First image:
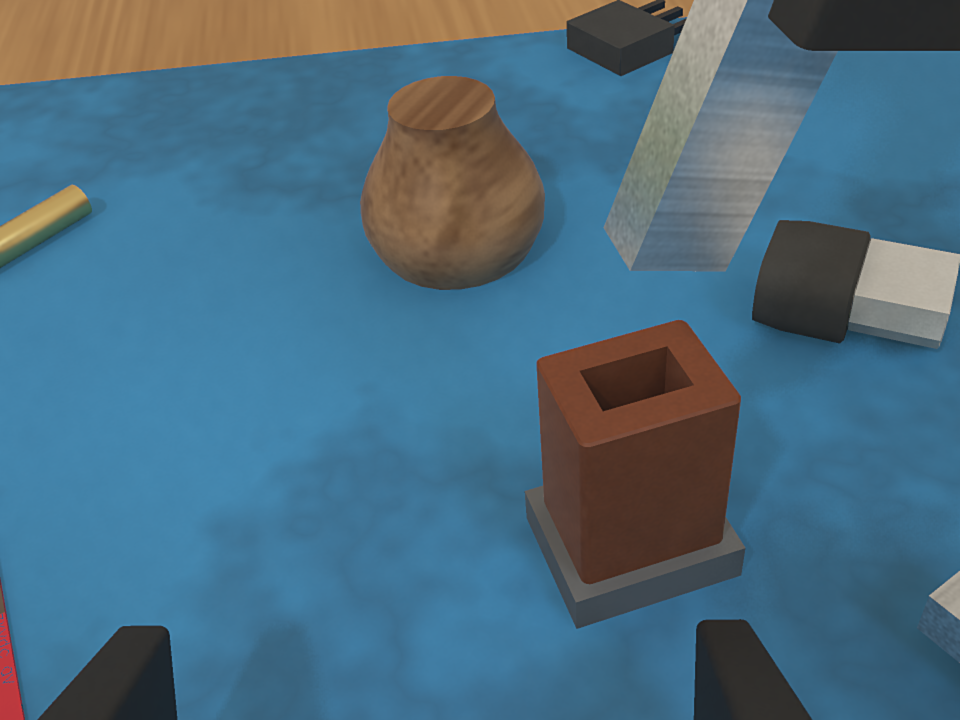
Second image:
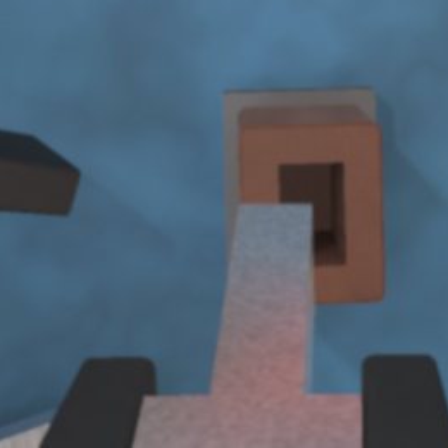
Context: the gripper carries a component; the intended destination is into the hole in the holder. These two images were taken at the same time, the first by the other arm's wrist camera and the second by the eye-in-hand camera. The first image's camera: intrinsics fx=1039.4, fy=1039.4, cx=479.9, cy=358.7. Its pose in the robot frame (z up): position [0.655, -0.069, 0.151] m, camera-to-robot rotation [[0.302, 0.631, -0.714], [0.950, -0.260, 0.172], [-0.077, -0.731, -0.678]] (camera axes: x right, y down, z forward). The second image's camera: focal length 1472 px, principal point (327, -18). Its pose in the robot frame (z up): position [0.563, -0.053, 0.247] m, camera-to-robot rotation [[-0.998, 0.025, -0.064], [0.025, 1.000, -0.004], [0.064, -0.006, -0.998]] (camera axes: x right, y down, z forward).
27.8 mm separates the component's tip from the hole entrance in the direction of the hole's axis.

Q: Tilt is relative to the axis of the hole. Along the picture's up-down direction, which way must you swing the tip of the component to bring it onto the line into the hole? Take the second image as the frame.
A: Downward
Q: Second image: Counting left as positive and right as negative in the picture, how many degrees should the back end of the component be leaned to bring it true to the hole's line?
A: -4°
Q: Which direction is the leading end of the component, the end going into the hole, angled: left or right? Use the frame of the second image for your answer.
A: right
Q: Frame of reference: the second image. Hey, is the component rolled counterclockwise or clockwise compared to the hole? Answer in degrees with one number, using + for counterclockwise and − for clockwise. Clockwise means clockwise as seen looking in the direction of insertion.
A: 0
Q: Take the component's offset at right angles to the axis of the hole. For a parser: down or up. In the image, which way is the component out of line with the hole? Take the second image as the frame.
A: down
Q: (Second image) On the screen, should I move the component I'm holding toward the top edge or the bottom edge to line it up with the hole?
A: top
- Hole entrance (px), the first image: (635, 377)
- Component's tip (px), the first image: (664, 249)
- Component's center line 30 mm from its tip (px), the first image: (762, 31)
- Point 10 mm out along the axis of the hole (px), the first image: (637, 327)
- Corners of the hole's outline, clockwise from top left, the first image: (579, 370), (667, 346), (694, 385), (602, 411)
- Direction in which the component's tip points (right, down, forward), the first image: [-0.24, 0.72, 0.65]
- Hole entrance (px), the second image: (312, 214)
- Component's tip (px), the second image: (277, 256)
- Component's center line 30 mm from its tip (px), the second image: (264, 398)
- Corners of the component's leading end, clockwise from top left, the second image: (239, 204), (312, 203), (314, 307), (243, 308)
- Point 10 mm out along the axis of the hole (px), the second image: (316, 226)
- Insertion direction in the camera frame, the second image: [-0.06, 0.01, 1.00]
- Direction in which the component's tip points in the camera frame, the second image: [0.01, -0.30, 0.95]
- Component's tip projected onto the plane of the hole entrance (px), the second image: (271, 220)
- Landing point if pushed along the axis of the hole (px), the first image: (656, 402)
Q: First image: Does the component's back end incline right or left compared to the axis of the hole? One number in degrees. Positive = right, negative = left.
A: 18
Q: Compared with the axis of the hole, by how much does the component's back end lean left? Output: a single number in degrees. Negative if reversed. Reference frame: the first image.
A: -18
